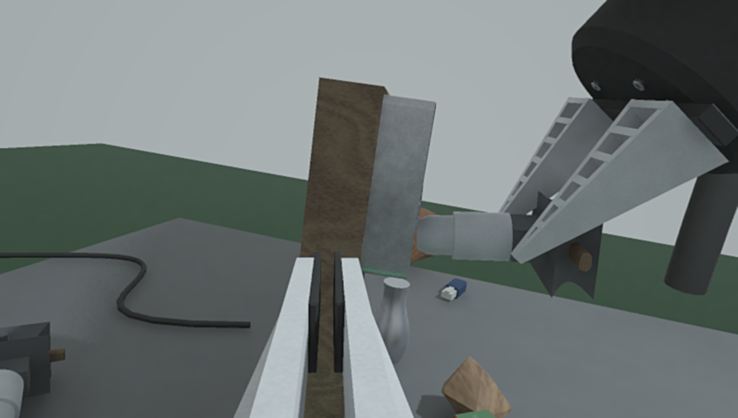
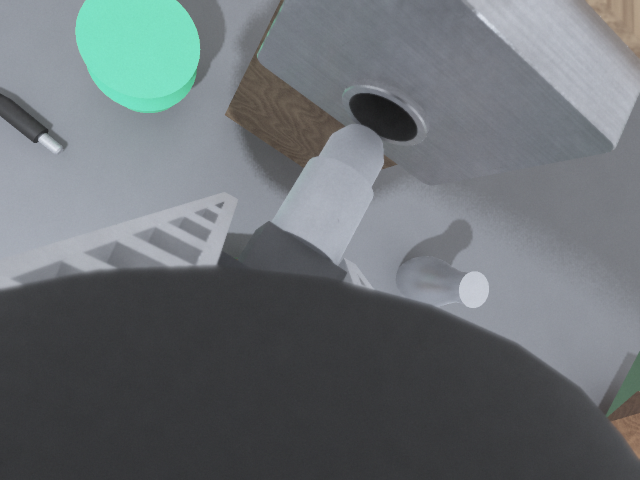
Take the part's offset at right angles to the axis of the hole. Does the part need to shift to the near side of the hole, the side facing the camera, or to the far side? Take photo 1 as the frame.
near
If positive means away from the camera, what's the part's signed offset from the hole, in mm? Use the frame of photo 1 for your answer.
+5.4 mm
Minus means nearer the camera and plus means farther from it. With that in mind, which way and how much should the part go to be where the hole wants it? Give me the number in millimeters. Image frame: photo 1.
-5.4 mm
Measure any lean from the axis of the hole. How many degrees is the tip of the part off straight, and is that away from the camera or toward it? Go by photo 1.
5°, away from the camera
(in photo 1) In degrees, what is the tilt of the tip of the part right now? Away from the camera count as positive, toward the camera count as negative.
+5°
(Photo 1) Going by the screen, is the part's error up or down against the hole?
The error is down on the screen.
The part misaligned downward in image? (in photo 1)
Yes
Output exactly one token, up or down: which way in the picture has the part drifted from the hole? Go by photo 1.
down
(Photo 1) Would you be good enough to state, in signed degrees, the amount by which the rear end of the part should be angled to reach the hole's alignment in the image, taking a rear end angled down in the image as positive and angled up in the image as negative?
+7°
